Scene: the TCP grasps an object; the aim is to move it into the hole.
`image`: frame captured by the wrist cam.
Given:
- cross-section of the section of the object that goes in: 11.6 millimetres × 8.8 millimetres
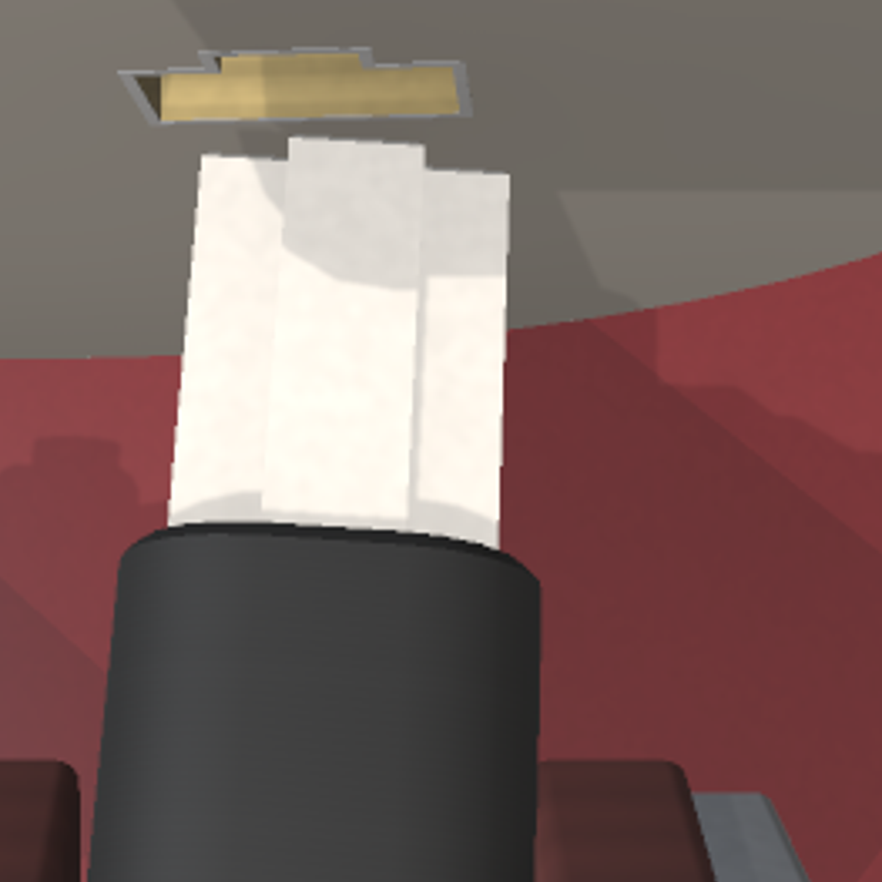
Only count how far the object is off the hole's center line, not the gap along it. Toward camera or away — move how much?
2.7 mm toward the camera.
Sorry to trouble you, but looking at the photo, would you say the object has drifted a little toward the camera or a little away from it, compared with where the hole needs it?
away
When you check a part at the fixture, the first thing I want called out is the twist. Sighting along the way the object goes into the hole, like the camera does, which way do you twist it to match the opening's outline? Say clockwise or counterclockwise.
counterclockwise
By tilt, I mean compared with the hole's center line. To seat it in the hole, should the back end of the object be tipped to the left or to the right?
right
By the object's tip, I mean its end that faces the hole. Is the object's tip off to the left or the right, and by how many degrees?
The right, 4°
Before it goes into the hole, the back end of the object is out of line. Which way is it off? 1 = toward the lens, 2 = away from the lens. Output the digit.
1
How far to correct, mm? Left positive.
2.0 mm
